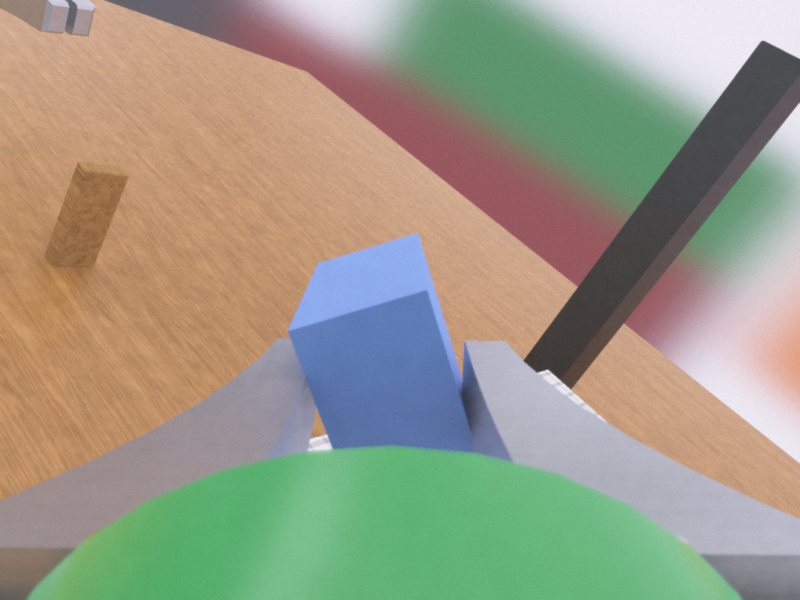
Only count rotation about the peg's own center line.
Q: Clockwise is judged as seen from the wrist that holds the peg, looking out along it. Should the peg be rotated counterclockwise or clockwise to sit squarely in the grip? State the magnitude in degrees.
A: clockwise, 18°
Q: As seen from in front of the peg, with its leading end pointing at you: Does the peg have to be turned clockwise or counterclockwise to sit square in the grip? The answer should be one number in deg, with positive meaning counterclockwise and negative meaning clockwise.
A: 18
